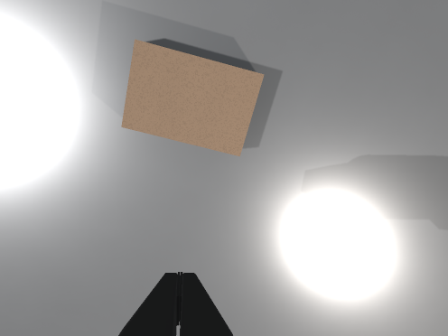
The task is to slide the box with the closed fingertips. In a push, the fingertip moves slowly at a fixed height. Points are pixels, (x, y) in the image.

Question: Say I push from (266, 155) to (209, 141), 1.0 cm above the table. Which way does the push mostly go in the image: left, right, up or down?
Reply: left

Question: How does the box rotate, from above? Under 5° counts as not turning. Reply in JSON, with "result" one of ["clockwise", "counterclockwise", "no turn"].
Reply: {"result": "clockwise"}
